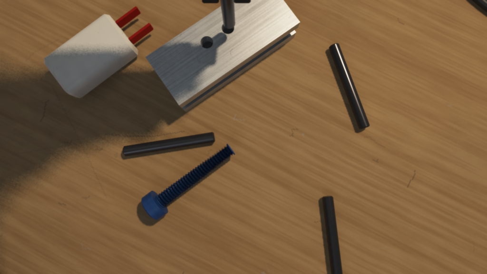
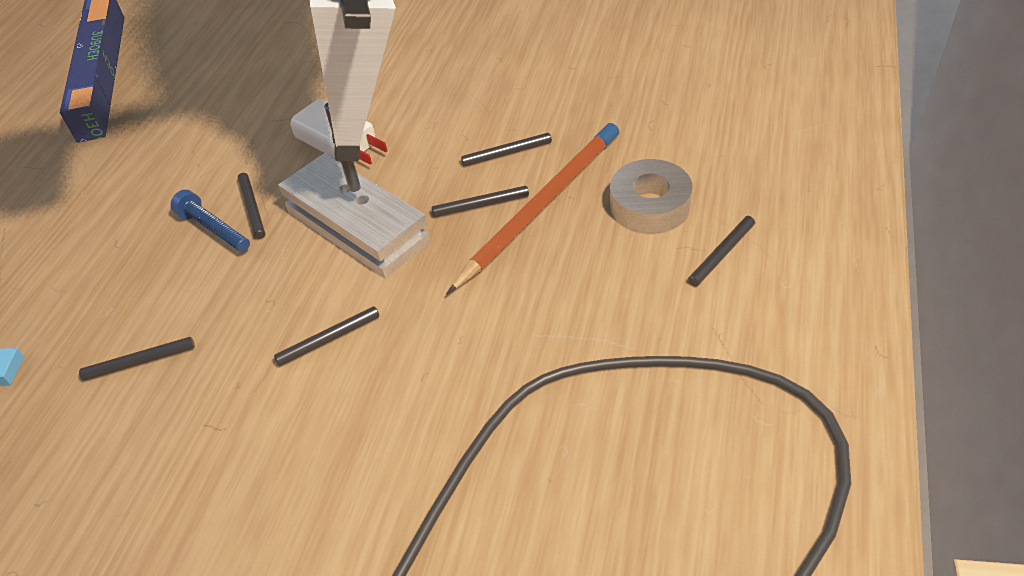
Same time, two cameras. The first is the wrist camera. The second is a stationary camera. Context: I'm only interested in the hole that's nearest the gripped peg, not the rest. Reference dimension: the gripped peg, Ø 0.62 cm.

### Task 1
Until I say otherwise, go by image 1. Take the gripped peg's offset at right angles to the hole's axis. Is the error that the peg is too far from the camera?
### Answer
No
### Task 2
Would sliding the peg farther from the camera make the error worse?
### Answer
No
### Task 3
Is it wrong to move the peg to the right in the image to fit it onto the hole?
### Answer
Yes
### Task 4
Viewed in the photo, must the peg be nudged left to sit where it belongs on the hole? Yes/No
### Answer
Yes
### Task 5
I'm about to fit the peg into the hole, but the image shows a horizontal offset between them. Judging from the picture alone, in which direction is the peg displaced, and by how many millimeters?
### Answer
Right, 1.0 mm.
